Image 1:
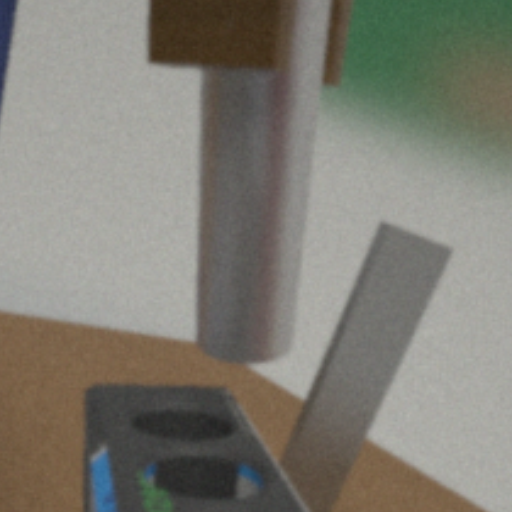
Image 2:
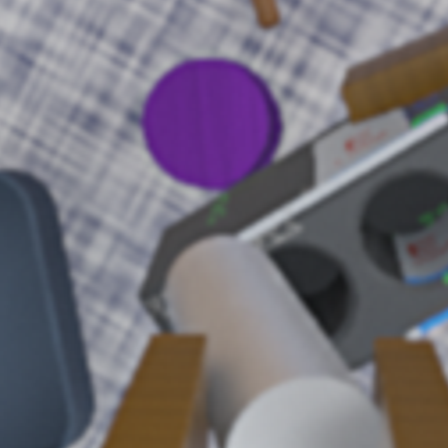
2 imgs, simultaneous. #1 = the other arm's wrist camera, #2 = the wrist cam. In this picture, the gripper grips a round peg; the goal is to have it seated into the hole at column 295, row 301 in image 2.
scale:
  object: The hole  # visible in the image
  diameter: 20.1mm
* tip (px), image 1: (244, 341)
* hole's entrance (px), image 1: (183, 419)
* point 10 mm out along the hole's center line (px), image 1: (186, 369)
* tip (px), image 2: (222, 292)
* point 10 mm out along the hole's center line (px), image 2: (295, 321)
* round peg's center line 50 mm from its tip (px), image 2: (285, 412)
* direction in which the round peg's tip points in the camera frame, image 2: [-0.20, -0.27, 0.94]
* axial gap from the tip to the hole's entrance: 14 mm
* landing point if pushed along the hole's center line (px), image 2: (227, 265)
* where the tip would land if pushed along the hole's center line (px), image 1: (237, 409)
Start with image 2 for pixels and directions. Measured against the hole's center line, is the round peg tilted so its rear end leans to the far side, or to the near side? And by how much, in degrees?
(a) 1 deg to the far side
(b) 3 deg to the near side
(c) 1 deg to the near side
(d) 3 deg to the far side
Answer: b
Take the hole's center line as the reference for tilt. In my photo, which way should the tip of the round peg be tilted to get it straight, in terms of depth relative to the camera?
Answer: Toward the camera
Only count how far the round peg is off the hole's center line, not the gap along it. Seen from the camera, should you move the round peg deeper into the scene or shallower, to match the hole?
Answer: Deeper
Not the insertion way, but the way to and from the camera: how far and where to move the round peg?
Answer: 6 mm farther from the camera
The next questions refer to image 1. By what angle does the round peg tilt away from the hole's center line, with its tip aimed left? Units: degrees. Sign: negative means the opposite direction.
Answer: -3
